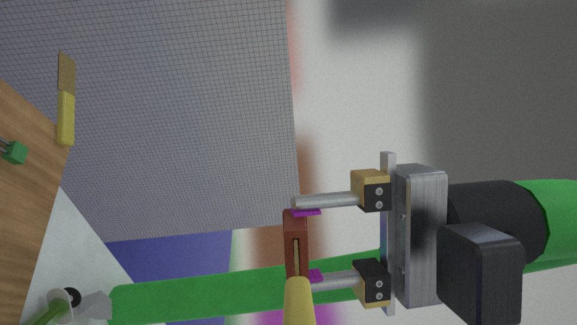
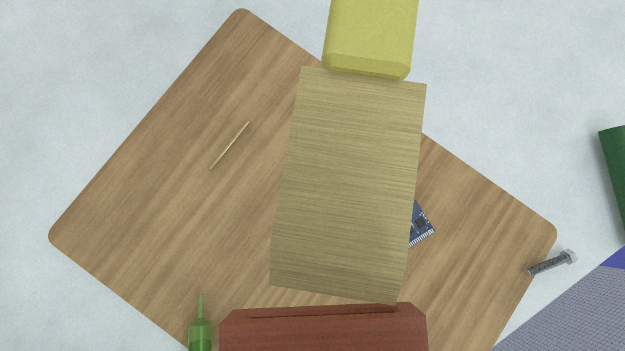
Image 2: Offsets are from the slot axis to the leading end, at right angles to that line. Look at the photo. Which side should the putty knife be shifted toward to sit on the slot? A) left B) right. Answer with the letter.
A

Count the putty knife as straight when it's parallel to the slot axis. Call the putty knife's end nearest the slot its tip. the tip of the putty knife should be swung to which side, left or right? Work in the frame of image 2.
right

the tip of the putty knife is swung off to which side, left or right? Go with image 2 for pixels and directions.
left
